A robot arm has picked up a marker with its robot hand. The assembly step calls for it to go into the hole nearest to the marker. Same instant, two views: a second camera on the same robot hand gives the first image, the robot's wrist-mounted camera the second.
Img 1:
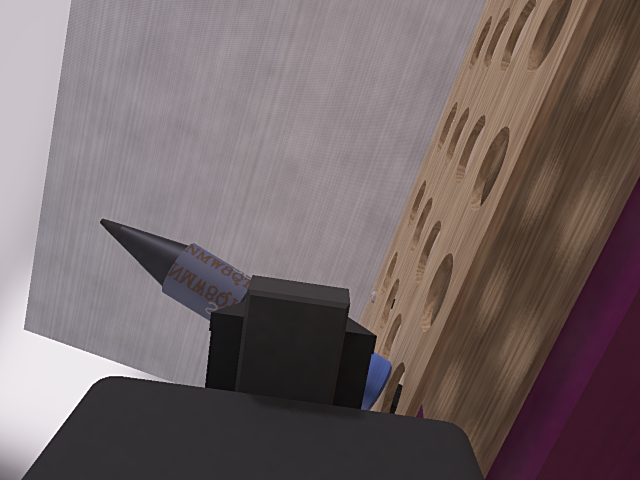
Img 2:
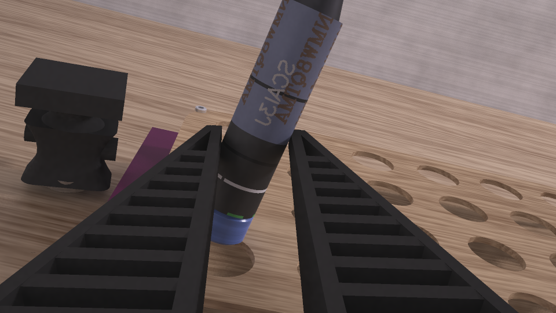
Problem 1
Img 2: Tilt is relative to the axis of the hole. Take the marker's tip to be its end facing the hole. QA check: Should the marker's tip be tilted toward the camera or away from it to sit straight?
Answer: The tip should be tilted 6° away from the camera.
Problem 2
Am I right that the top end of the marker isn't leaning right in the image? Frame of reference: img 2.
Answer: No
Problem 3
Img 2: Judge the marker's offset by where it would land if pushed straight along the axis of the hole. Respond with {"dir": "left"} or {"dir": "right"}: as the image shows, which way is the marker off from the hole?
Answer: {"dir": "left"}
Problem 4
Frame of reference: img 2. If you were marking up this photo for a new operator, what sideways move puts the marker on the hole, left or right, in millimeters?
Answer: Right, 2.2 mm
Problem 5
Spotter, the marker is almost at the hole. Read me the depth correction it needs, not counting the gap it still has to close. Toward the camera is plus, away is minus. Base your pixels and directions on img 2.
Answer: +6.6 mm
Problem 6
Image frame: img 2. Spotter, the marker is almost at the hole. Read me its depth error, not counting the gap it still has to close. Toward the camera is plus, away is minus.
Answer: -6.6 mm
